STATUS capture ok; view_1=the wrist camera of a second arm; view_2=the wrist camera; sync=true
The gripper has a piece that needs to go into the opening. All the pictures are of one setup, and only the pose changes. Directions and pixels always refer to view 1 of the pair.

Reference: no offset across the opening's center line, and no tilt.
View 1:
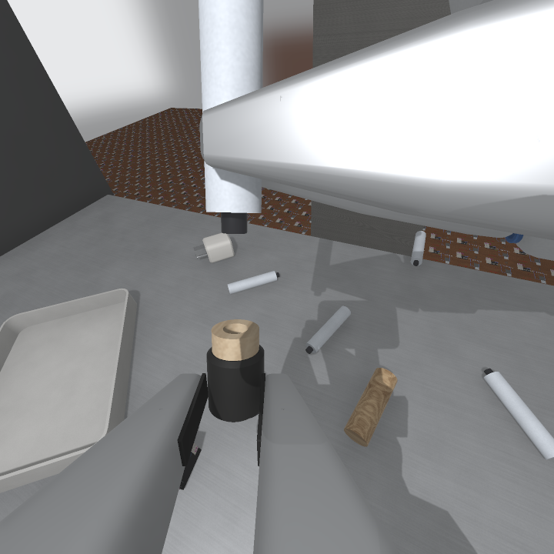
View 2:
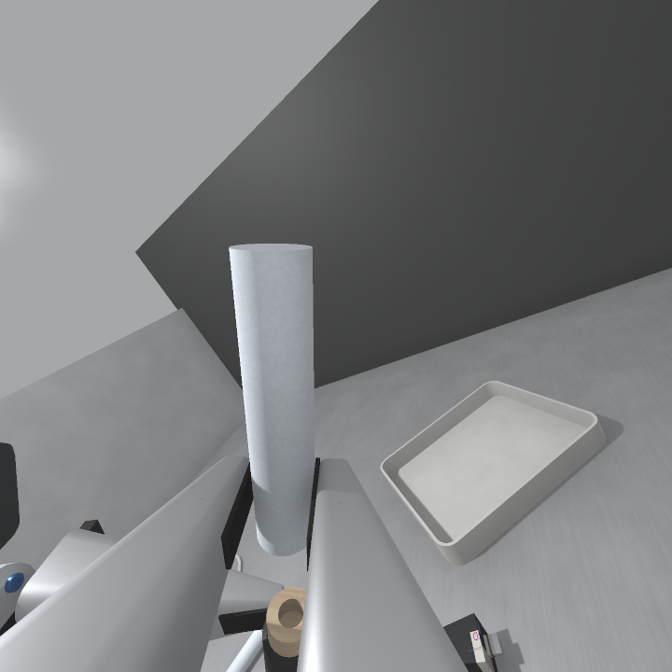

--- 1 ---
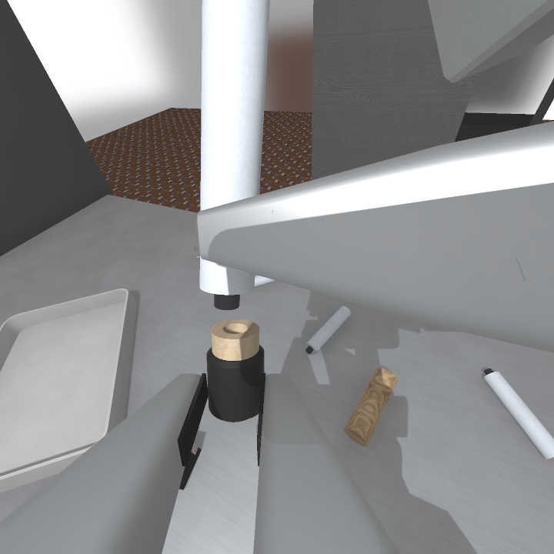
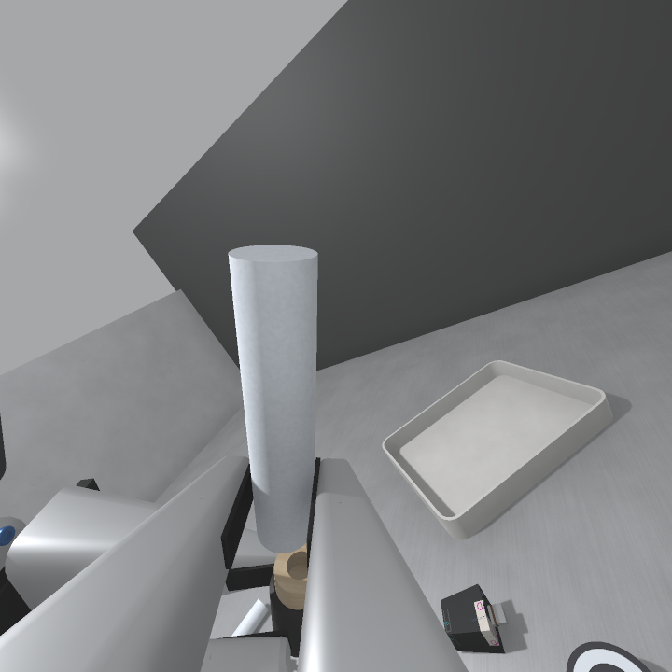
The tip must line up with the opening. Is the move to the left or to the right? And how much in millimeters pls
Right, 2 mm
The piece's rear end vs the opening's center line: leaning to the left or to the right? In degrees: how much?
Right, 2.8°
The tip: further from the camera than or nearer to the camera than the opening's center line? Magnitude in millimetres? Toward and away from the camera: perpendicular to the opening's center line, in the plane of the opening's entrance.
Nearer, 3 mm
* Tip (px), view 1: [226, 306]
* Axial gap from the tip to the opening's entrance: 8 mm
